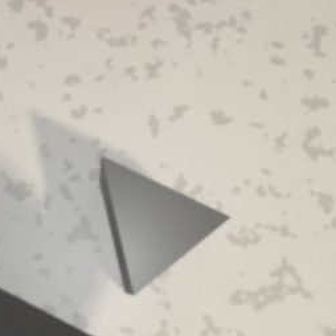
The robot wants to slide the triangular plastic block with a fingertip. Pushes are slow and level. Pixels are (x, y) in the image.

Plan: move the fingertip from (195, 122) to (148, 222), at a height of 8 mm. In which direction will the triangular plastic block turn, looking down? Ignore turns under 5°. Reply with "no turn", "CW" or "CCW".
no turn
